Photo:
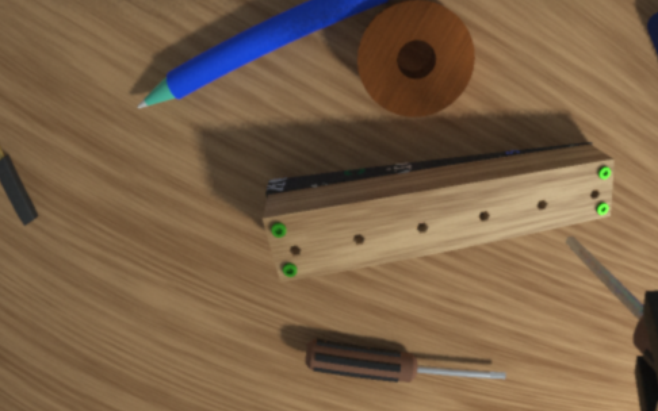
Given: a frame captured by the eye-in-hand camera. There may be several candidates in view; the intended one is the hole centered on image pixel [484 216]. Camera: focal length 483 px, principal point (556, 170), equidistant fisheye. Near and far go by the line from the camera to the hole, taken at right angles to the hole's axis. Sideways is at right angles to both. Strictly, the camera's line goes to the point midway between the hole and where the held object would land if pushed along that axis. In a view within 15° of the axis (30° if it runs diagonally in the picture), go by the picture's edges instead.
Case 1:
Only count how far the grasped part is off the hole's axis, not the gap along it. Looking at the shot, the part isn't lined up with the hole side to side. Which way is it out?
Right

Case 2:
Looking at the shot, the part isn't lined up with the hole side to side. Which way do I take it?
Left

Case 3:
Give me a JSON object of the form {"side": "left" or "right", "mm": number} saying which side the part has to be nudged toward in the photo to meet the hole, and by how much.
{"side": "left", "mm": 20}

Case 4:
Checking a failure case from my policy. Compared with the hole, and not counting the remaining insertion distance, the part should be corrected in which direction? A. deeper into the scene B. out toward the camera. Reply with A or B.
B

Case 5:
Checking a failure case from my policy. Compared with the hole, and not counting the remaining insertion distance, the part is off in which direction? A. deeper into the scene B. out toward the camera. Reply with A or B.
A
